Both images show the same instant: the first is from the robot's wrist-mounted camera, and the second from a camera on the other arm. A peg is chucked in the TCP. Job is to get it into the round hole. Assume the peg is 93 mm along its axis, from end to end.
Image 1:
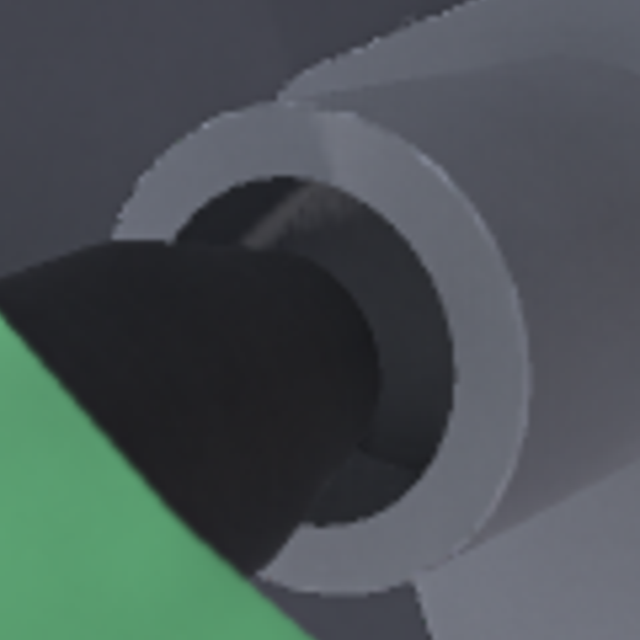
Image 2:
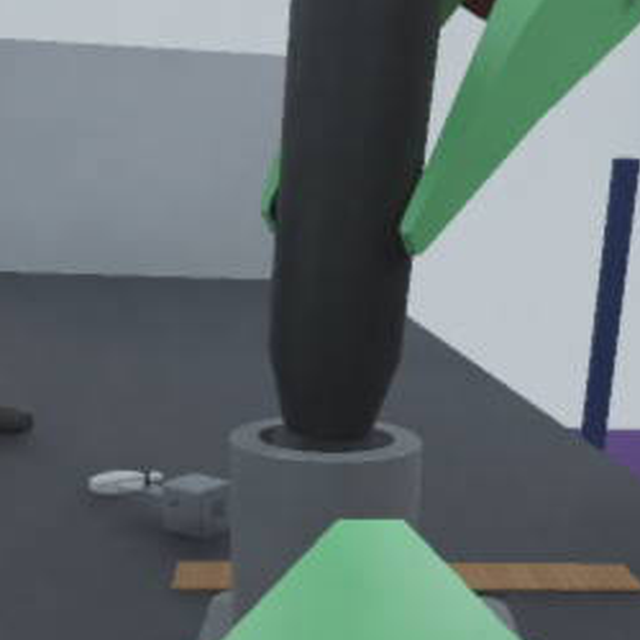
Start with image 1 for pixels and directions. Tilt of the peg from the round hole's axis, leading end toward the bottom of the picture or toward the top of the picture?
up
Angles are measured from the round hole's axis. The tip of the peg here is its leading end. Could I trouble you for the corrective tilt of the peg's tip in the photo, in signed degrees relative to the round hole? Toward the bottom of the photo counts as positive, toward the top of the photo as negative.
+4°
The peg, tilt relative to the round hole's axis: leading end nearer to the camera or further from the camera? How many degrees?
nearer, 3°
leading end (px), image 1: [280, 359]
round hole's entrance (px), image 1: [291, 353]
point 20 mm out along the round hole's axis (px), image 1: [150, 401]
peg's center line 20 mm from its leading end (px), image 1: [134, 426]
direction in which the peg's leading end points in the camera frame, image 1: [0.71, -0.26, 0.65]
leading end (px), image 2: [327, 429]
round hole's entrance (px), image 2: [326, 436]
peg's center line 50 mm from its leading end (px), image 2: [349, 192]
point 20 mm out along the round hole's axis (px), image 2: [328, 346]
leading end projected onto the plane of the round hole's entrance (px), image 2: [327, 436]
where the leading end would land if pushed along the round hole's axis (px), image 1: [291, 355]
